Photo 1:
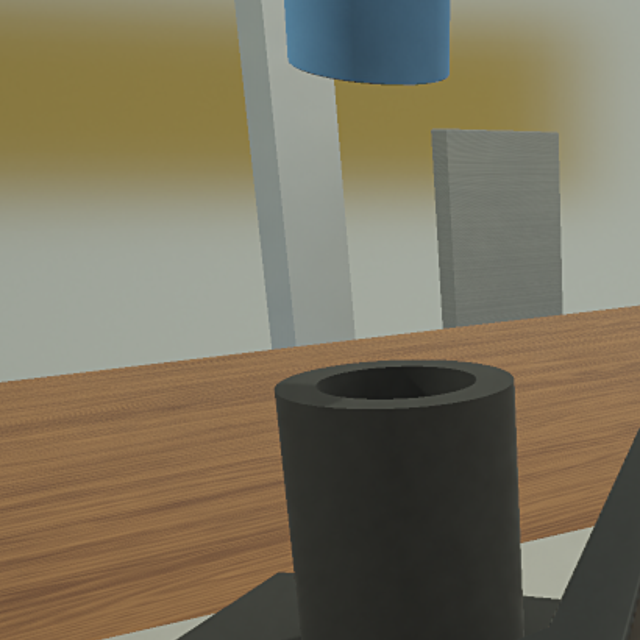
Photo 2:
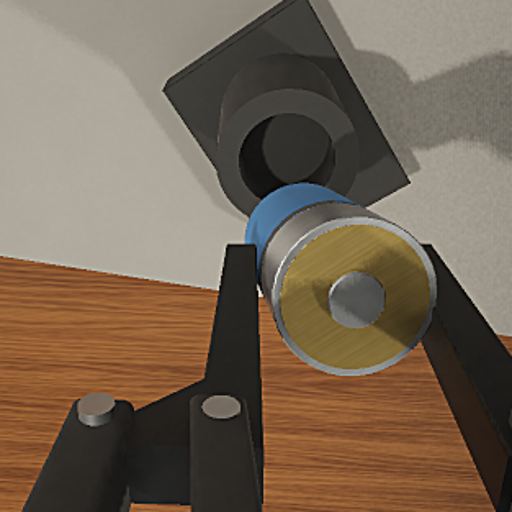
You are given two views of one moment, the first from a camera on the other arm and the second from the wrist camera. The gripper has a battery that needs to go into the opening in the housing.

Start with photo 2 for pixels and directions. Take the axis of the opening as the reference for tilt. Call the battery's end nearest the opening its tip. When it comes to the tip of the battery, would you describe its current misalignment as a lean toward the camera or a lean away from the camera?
Away
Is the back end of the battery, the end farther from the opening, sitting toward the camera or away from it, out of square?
Toward the camera
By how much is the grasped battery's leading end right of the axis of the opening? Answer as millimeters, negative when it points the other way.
0
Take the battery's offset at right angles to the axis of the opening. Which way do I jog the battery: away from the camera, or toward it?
toward
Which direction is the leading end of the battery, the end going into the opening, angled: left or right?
left
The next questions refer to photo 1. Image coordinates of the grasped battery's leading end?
[370, 68]
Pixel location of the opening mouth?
[397, 381]
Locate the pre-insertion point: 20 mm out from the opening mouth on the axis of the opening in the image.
[389, 271]
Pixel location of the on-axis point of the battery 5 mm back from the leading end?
[369, 37]
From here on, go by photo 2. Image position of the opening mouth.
[286, 160]
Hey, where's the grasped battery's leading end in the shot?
[301, 240]
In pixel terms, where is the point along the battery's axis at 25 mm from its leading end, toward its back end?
[323, 264]
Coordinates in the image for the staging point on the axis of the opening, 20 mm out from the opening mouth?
[290, 184]
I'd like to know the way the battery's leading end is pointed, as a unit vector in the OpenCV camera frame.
[0.00, -0.23, 0.97]
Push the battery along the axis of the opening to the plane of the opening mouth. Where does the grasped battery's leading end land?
[288, 163]
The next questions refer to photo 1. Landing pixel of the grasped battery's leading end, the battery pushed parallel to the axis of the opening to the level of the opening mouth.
[393, 381]
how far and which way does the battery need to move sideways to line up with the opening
1 mm right
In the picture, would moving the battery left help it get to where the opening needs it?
No
